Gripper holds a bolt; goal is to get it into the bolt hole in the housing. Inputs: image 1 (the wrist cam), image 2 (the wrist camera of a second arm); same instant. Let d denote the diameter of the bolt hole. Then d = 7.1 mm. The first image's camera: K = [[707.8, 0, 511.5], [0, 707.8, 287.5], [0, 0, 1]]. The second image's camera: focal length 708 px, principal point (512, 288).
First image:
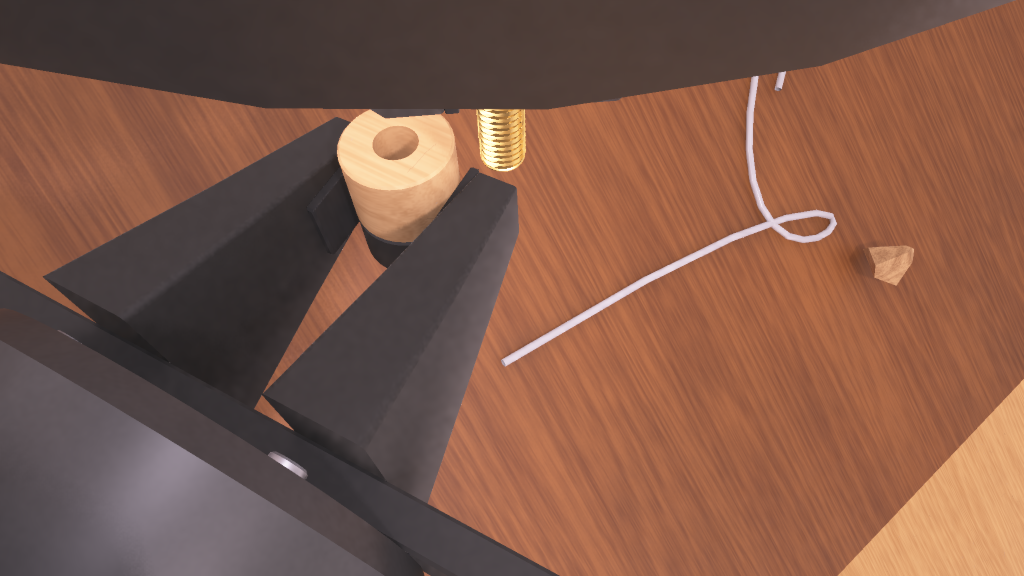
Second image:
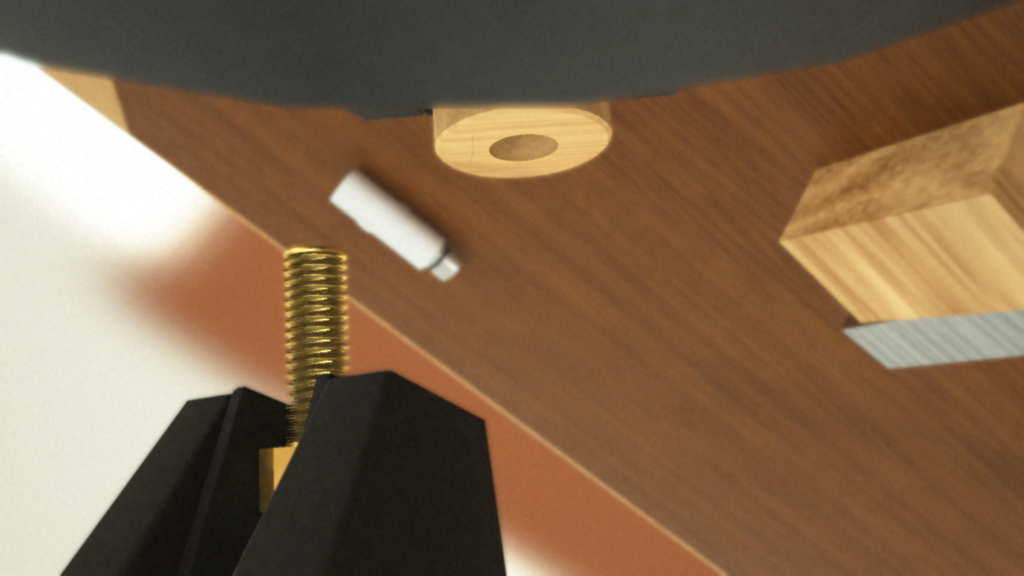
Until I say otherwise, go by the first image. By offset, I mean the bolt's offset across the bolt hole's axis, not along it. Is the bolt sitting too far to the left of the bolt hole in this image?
No

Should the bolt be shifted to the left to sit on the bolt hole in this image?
Yes

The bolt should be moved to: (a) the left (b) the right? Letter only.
a

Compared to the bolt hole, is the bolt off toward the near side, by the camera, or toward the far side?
Toward the near side, 14.9 mm.

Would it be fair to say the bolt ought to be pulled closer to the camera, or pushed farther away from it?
pushed
